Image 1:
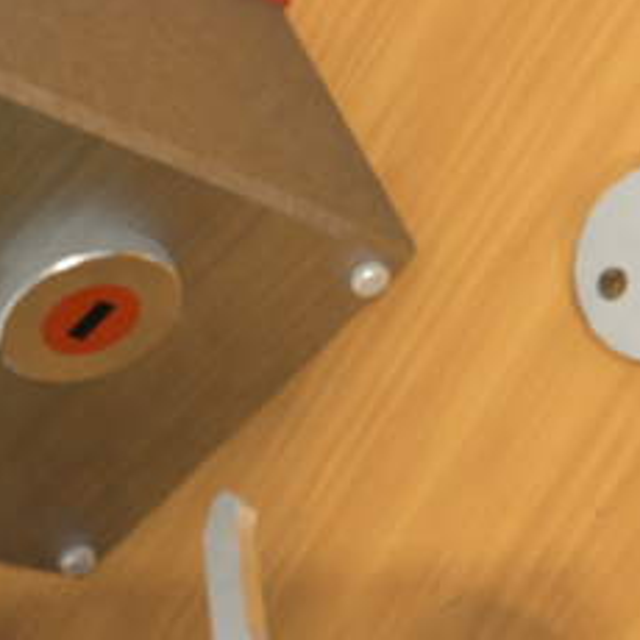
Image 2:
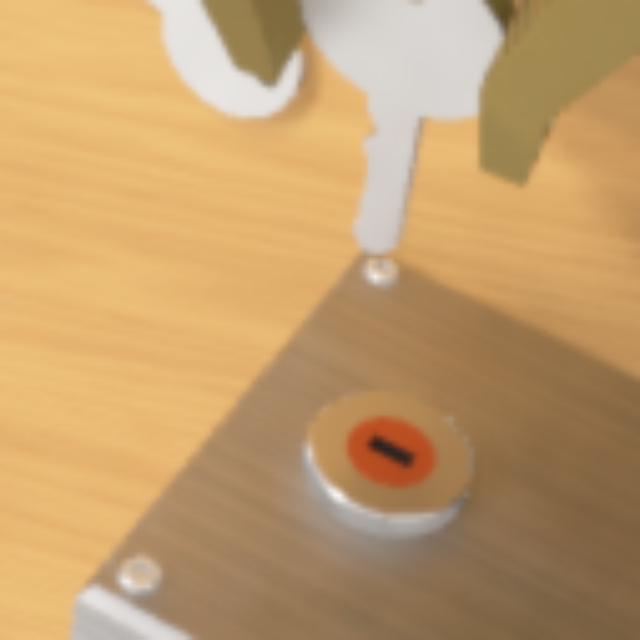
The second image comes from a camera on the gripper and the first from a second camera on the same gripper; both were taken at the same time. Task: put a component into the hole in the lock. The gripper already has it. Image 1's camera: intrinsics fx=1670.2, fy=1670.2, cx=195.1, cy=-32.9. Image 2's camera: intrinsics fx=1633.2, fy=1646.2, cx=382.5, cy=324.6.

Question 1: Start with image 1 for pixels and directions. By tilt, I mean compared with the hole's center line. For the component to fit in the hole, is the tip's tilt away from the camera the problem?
Yes
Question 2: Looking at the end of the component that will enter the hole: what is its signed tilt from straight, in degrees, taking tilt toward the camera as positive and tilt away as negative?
-12°
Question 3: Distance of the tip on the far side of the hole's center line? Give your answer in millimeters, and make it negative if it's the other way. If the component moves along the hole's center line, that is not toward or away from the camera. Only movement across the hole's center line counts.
-6.0
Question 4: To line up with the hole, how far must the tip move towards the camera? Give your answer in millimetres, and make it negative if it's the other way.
-6.0
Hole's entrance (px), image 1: (91, 320)
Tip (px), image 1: (228, 500)
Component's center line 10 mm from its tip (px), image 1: (238, 580)
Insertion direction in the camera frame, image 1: [-0.31, -0.61, 0.73]
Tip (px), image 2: (373, 244)
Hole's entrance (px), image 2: (391, 451)
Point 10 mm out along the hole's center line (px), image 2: (406, 400)
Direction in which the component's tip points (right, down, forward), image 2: [-0.09, 0.50, 0.86]
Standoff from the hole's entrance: 32.0 mm
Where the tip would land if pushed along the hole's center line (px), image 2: (327, 422)
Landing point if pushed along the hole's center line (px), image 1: (137, 267)
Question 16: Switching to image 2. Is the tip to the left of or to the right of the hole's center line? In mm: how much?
9.2 mm left
